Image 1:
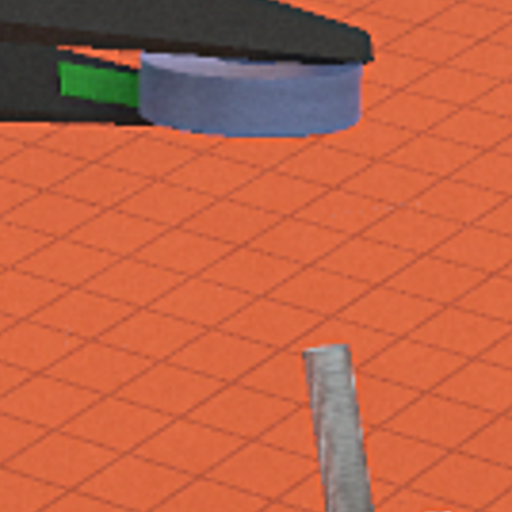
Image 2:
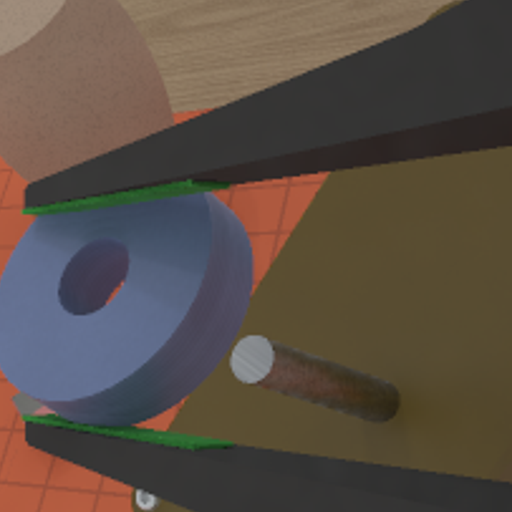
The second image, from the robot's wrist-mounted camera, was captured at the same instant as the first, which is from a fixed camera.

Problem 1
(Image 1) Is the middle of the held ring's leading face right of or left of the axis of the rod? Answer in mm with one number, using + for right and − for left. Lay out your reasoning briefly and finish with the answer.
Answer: Leading end at [249, 116], rod at [325, 348]
Gap along the axis ≈ 33.1 mm
Pushed straight on, it lands at [286, 358]
Its miss has a component of 40.6 px left
Scale that way ≈ 7.35 px/mm
Offset = 40.6 / 7.35 = 5.5 mm
=> -5.5
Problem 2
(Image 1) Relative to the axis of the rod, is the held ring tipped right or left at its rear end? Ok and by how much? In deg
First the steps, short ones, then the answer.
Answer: Leading end at [249, 116]
10 mm back along its center line: [251, 43]
If it were straight, that would be at [238, 42]
The difference has a component of 13.1 px right
At about 7.45 px/mm, that's 13.1 / 7.45 = 1.8 mm
Its rear end leans asin(1.8 / 10) = 10° that way, so its leading end points left
=> 10 deg right
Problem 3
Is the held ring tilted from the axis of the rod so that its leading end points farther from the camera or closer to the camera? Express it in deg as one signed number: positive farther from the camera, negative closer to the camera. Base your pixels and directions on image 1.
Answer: 9
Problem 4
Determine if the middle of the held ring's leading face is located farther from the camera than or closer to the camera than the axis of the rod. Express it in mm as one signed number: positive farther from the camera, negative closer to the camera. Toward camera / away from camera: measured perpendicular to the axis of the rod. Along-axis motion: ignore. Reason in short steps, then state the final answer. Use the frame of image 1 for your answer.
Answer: Image 1: leading end at [249, 116], rod at [325, 348]
Image 2: leading end at [136, 308], rod at [251, 358]
Let g be the gap along the axis, d the offset away from image 1's camera, and s the offset to the right in image 1
s ≈ -5.5 mm
In image 1 it looks 32.4 mm out along the axis: 0.99 g + 0.1 d = 32.4
In image 2 it looks -1.3 mm across the axis (down is positive): 0.84 d - 0.55 s = -1.3
Solving: g = 33.2 mm, d = -5.1 mm
=> -5.1
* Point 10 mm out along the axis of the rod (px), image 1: [314, 276]
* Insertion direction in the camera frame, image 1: [0.14, 0.98, 0.10]
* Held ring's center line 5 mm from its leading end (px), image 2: [109, 288]
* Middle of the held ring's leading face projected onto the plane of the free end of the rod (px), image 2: [302, 364]
